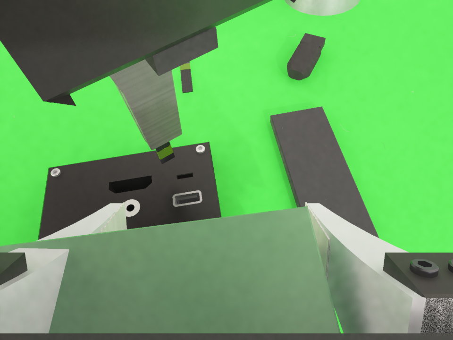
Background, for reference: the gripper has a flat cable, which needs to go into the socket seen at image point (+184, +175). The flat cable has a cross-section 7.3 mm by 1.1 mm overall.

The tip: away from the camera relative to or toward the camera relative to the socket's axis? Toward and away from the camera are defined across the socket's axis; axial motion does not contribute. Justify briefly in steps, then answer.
Tip at (168, 159), socket at (184, 175)
Gap along the axis ≈ 14.2 mm
Pushed straight in, it lands at (173, 174)
Its miss has a component of 4.5 px away from the camera
Scale that way ≈ 1.57 px/mm
Offset = 4.5 / 1.57 = 2.9 mm
Answer: away
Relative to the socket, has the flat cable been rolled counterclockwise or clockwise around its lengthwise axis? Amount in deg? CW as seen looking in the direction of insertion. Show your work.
Across its tip, its midline runs from (161, 163) to (174, 156)
Matched to the socket, that would run from (160, 161) to (175, 158)
So it's rolled about 25° counterclockwise
Answer: counterclockwise, 25°
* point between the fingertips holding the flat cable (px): (163, 136)
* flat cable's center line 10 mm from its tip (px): (163, 148)
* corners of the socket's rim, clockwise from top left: (176, 175), (192, 173), (192, 176), (177, 178)
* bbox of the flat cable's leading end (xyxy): [161, 155, 175, 164]
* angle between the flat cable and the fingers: 1°
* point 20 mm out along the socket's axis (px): (178, 154)
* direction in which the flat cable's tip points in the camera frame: [0.08, 0.53, 0.85]
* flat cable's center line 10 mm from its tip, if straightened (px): (163, 148)
